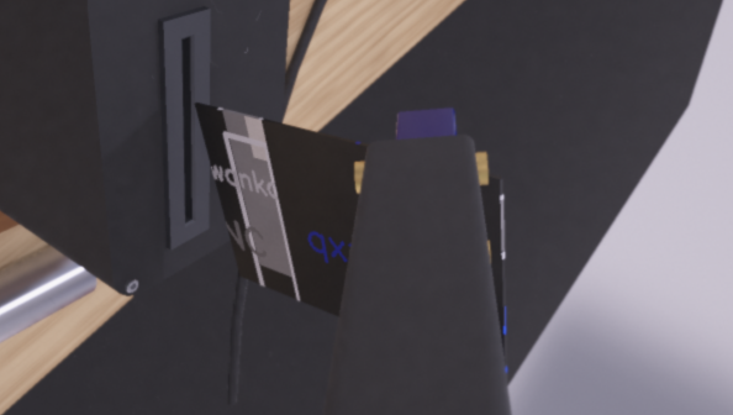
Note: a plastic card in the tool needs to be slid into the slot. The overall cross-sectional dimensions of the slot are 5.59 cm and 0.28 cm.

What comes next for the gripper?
Tilt the plastic card's rear end 8° down in the image and 10° away from the camera, pivoting on its tip. Twist it 6° clockwise, as seen from its rear end. Move the plastic card 9 mm up in the image and 7 mm towards the camera. Then push it straight in.

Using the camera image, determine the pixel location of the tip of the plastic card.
(219, 195)

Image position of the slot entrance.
(189, 138)

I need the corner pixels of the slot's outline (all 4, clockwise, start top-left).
(183, 40), (192, 37), (194, 220), (186, 224)

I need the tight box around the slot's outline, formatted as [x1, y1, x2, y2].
[183, 37, 194, 224]

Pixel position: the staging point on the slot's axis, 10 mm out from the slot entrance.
(216, 152)

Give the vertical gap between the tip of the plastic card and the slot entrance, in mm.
13 mm

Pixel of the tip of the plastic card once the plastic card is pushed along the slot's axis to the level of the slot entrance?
(186, 176)

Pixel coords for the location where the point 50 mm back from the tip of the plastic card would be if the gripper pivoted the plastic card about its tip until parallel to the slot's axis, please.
(368, 280)
